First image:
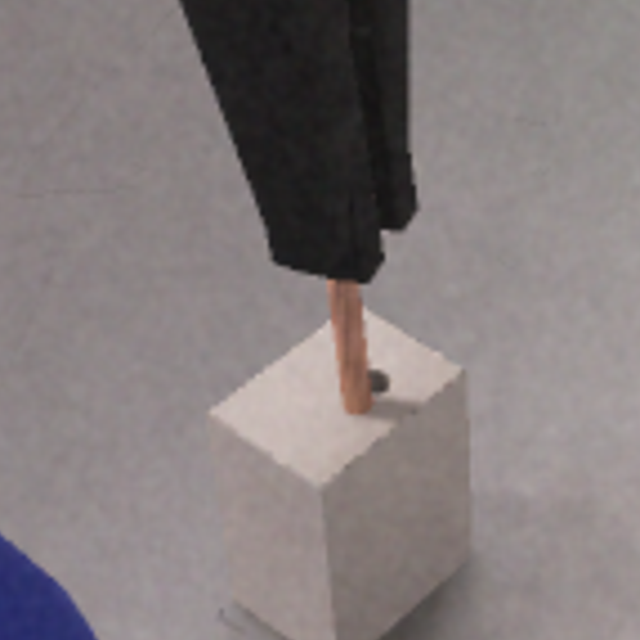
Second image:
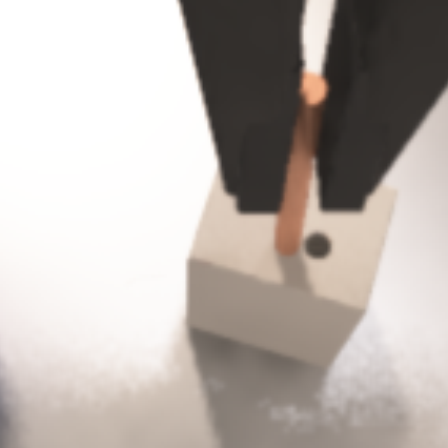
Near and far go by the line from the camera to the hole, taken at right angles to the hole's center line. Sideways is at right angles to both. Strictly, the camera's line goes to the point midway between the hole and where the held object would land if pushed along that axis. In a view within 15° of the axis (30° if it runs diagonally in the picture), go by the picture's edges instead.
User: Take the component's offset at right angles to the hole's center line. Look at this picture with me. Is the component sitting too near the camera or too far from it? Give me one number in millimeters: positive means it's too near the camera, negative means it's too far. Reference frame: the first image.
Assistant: +4.0 mm
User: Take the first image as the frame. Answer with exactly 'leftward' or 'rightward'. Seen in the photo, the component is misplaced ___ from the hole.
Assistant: leftward
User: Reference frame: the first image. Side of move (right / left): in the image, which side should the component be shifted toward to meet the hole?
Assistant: Right
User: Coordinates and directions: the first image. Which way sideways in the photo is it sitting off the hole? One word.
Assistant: left
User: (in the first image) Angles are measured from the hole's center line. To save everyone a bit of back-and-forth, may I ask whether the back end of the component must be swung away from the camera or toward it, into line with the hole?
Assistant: Away
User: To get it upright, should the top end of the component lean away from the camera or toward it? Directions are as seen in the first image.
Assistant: away
